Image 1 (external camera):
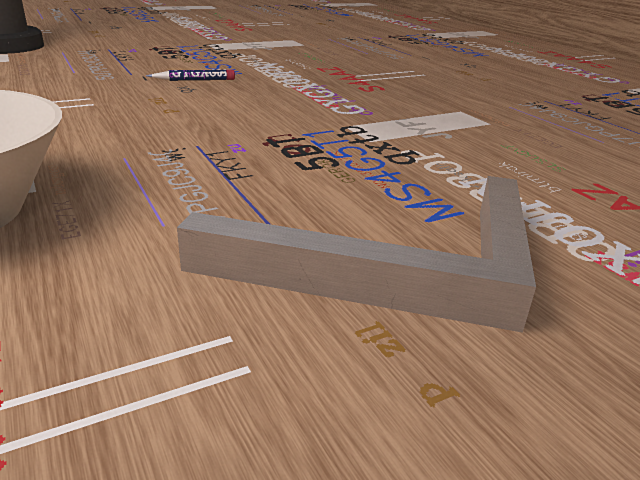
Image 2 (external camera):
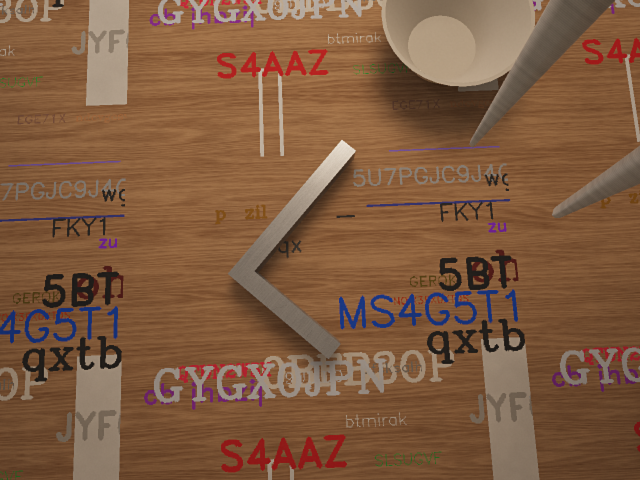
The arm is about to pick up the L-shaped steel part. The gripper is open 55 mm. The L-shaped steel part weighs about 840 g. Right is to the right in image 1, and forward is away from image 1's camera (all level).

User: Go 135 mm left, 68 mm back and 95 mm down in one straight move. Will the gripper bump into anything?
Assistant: No
